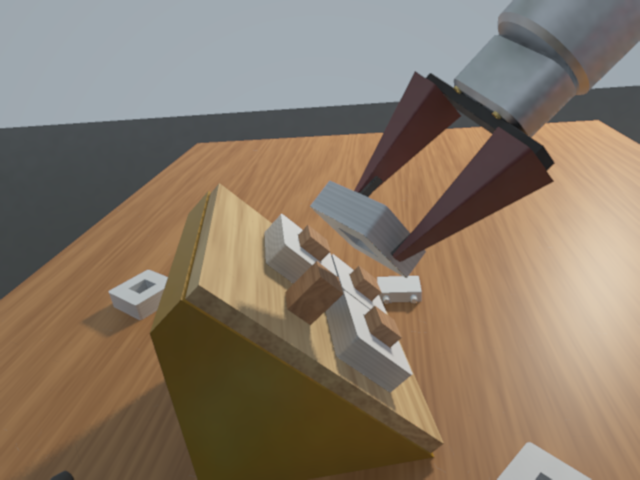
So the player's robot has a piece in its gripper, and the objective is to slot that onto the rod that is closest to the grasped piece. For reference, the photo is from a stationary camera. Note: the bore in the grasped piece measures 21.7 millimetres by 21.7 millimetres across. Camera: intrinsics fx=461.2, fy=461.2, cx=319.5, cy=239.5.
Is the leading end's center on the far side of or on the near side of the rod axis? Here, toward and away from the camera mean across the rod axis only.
Near side
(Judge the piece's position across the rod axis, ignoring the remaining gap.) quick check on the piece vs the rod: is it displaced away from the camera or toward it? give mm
toward the camera, 8.0 mm
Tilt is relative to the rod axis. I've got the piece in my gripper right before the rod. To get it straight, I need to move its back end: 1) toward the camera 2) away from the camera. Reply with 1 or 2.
1
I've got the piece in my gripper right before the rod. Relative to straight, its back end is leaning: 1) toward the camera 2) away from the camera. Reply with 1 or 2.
2
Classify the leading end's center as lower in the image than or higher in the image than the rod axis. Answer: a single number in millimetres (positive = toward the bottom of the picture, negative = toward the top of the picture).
-3.2
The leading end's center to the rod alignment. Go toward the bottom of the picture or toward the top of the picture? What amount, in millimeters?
Down, 3.2 mm
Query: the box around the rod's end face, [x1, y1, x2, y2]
[316, 260, 343, 294]
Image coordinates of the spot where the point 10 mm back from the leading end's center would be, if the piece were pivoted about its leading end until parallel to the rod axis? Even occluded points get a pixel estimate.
(369, 230)
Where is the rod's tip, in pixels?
(329, 276)
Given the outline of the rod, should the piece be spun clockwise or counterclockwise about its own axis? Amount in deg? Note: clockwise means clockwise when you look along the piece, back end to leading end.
Clockwise, 19 degrees
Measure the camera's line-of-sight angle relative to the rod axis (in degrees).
73 degrees
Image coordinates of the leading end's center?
(357, 242)
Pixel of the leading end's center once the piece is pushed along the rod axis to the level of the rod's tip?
(323, 275)
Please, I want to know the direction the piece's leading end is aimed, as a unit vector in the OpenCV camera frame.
[-0.60, 0.80, -0.08]
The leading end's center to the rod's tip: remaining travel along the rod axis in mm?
29.7 mm
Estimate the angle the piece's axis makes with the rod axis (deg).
21 degrees
